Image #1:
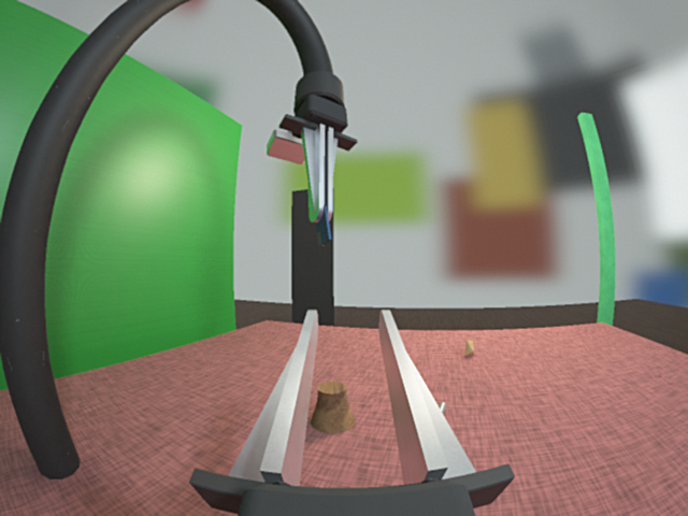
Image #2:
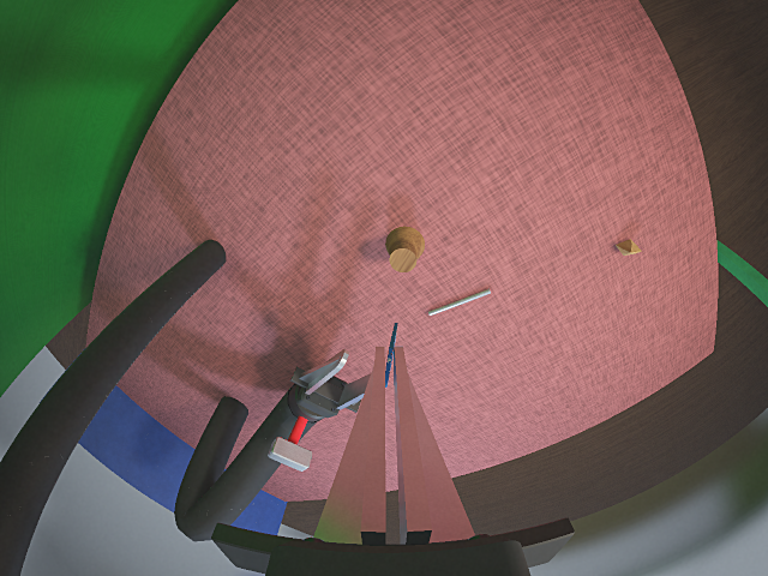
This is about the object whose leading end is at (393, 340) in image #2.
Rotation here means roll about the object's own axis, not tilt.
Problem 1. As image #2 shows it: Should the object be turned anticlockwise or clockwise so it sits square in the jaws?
Anticlockwise

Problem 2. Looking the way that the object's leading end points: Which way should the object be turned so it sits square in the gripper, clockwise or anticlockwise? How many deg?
7° anticlockwise

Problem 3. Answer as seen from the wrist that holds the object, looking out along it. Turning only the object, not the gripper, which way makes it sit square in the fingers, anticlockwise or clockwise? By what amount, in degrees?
7° anticlockwise

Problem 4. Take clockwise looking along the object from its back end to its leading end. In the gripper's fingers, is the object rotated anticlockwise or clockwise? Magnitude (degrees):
7° clockwise
